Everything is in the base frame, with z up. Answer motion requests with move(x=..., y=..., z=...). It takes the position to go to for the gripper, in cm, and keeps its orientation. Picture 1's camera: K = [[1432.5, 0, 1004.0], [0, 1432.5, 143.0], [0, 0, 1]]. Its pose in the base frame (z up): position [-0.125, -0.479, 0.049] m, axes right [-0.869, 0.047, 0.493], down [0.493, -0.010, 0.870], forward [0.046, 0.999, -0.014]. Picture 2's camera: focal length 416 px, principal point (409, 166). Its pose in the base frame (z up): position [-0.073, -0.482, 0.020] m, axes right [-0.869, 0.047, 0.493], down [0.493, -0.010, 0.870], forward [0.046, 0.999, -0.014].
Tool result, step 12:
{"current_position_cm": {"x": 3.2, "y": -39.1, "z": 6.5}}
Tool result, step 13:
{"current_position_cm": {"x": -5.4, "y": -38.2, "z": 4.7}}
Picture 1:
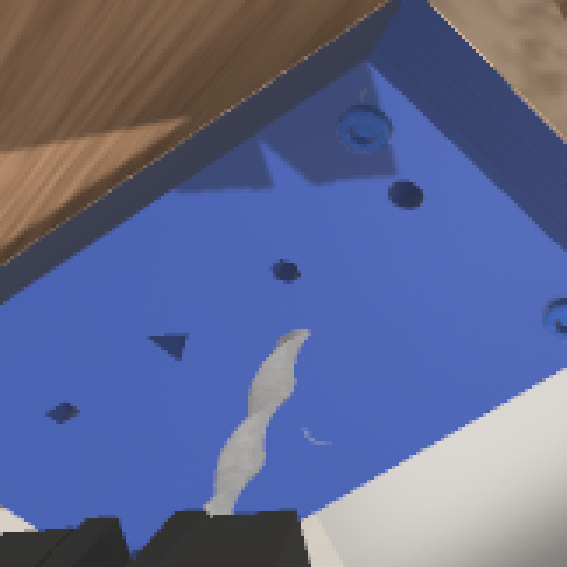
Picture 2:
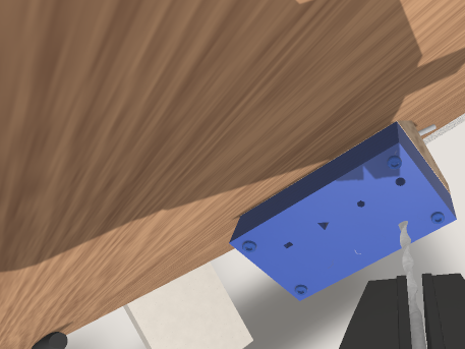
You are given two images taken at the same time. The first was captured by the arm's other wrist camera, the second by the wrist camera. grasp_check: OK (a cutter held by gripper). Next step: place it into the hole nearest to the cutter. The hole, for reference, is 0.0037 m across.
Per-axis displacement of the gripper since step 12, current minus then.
{"x": -8.6, "y": 0.9, "z": -1.8}
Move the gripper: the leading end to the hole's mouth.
move(x=-5.7, y=-35.6, z=3.6)
